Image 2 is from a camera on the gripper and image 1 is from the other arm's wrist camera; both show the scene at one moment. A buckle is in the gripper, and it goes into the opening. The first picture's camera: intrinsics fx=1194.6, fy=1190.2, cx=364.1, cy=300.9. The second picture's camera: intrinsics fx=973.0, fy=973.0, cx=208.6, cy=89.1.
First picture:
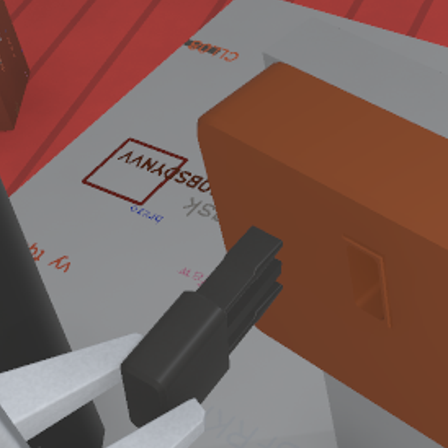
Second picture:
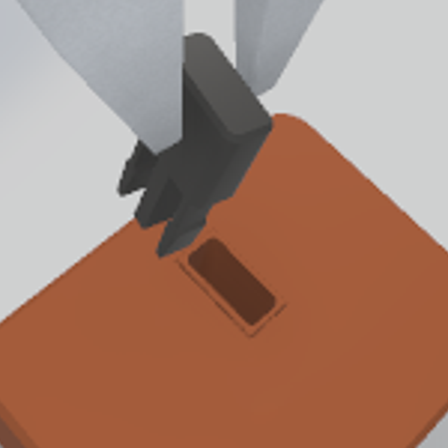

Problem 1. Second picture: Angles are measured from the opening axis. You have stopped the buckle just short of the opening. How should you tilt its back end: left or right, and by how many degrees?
Left, 7°

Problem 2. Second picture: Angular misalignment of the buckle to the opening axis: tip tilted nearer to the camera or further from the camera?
nearer

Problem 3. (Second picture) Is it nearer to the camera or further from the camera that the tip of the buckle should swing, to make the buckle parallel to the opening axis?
further

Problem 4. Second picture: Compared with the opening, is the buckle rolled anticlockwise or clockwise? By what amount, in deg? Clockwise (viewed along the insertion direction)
12 deg clockwise

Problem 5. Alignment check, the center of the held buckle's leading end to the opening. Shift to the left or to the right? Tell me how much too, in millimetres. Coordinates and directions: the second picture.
20.0 mm right

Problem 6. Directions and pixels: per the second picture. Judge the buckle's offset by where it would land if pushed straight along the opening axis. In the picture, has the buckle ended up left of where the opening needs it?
Yes

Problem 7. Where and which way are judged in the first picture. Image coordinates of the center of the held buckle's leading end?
(267, 258)

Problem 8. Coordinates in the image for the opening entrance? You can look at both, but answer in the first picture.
(365, 283)

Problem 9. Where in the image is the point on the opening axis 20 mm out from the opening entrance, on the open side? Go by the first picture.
(306, 336)

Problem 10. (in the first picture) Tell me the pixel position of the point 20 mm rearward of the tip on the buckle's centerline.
(214, 321)

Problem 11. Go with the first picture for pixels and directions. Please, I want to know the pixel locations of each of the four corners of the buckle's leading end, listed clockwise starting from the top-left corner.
(251, 224), (283, 240), (282, 289), (252, 274)

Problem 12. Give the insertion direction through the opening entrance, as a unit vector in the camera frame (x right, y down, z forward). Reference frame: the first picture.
[0.66, -0.60, 0.46]

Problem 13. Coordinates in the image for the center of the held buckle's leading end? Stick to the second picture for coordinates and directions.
(153, 217)

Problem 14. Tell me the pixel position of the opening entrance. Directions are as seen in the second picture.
(231, 280)

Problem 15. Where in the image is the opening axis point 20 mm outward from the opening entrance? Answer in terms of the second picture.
(248, 241)

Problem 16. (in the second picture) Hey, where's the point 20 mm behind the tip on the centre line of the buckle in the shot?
(180, 162)

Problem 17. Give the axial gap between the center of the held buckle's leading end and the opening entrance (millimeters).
18.1

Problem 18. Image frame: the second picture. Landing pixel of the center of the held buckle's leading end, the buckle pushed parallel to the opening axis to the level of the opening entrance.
(144, 253)

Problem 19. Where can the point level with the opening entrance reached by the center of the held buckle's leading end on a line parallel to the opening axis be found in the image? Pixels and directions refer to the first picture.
(323, 211)

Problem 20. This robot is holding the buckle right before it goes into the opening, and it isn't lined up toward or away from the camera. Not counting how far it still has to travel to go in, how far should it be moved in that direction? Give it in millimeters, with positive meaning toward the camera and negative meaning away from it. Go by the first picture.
-7.3 mm

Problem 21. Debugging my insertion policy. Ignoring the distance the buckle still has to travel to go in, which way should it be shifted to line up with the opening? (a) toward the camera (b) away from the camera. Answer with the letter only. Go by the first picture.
b
